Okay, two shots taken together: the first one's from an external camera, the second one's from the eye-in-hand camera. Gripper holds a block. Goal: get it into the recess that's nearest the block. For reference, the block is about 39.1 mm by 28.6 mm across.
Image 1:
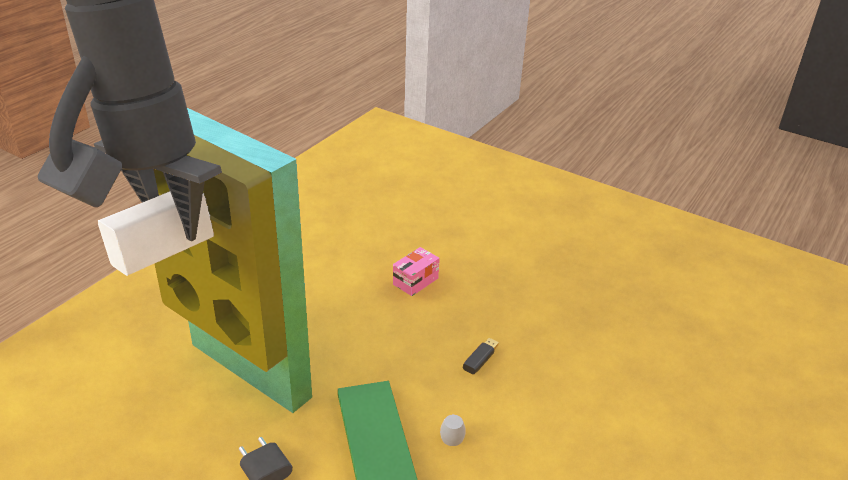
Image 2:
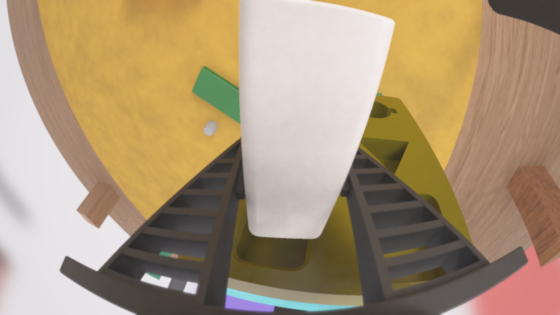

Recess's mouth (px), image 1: [214, 199]
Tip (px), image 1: [200, 210]
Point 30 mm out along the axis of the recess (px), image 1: [183, 216]
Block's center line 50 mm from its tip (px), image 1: [141, 235]
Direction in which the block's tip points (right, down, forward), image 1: [0.71, -0.39, 0.58]
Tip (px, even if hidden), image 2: [285, 198]
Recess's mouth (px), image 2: [276, 223]
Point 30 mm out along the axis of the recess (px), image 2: [270, 178]
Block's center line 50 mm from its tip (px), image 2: [301, 86]
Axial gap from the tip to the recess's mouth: 12.2 mm
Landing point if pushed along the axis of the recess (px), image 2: [286, 214]
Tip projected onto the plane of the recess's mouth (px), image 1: [212, 204]
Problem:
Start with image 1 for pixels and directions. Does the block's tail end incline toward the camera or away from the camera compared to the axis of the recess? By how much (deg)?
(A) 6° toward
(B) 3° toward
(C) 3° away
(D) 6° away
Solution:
D
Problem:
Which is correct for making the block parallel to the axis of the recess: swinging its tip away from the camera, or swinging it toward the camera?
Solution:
Away
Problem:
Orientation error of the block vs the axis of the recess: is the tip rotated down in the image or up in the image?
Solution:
Down
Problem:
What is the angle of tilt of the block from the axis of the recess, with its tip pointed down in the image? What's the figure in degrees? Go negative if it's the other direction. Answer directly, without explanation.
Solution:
5
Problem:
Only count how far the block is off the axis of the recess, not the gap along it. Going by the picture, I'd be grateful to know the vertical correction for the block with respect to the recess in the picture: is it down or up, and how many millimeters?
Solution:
Up, 2.1 mm
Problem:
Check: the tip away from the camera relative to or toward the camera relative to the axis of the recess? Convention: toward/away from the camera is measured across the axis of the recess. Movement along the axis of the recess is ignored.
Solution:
Away
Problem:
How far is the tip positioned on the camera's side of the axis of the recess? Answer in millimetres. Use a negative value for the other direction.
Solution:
-6.5
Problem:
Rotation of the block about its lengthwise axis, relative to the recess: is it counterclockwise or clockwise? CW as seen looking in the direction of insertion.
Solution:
Counterclockwise
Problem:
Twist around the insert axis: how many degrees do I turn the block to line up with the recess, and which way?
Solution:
10°, clockwise
